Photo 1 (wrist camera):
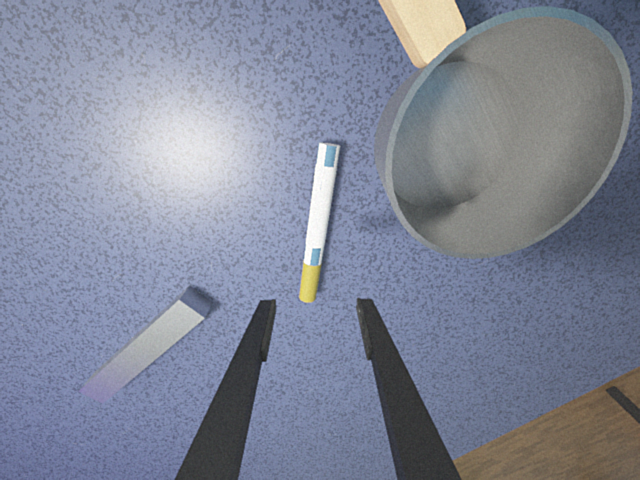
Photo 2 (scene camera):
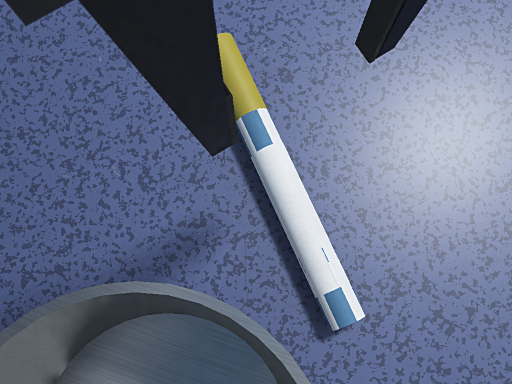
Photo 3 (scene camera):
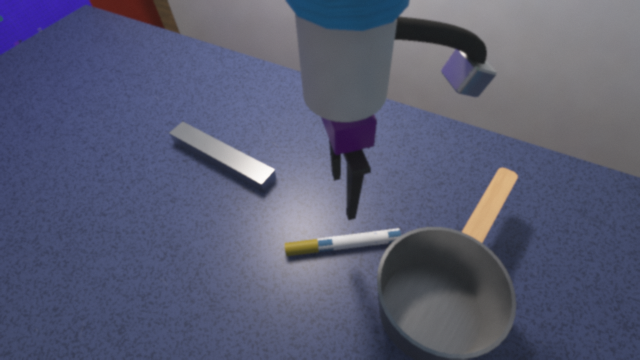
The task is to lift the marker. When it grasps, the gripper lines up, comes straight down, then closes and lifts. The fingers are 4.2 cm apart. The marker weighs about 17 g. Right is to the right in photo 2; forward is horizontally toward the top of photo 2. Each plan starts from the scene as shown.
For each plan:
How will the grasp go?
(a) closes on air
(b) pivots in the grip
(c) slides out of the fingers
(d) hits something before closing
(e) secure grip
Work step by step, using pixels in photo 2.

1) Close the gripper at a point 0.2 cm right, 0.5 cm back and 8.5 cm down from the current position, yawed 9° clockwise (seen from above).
Open fingertips: (241, 197) and (332, 160)
Their height above the table: 2.0 cm
Way in: clear.
Between the pads: nothing. They close 0.4 cm short of it.
Answer: a

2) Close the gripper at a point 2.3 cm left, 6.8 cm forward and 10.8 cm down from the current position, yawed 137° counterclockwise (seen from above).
Open fingertips: (189, 37) and (273, 52)
Their height above the table: -0.2 cm
Way in: a finger hits the table at (186, 41).
Answer: d

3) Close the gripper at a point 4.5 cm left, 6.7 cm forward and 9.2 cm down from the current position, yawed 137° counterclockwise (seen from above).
Open fingertips: (139, 22) and (227, 38)
Their height above the table: 1.3 cm
Way in: a finger hits the marker at (227, 43).
Answer: d
